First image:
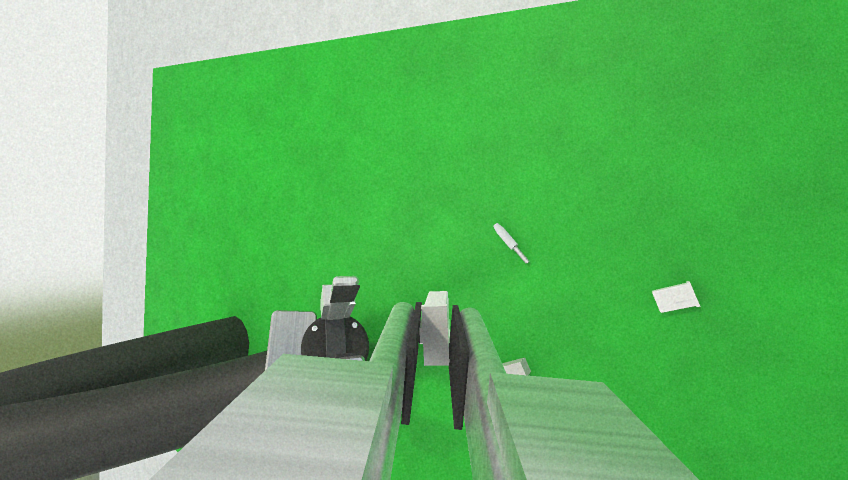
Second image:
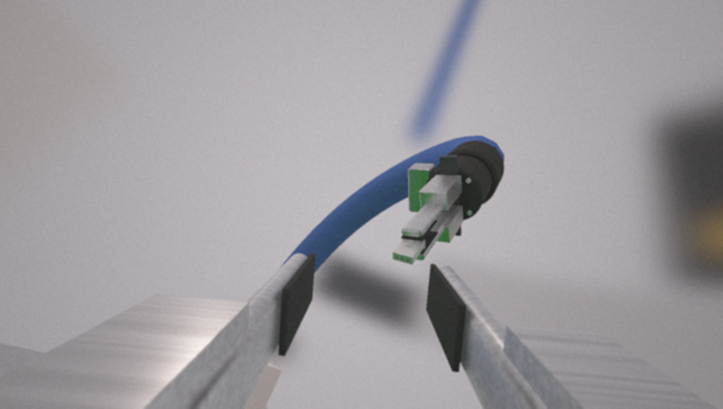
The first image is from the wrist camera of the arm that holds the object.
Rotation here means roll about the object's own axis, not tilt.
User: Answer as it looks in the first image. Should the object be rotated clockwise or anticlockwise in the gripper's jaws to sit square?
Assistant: Clockwise
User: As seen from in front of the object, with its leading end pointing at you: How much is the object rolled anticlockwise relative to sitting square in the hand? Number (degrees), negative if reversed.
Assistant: -7
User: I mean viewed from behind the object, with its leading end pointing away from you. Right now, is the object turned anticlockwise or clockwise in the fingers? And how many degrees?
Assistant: 7° anticlockwise
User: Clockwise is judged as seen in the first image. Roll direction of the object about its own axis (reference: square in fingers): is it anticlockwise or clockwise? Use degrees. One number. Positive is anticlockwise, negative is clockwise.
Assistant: 7
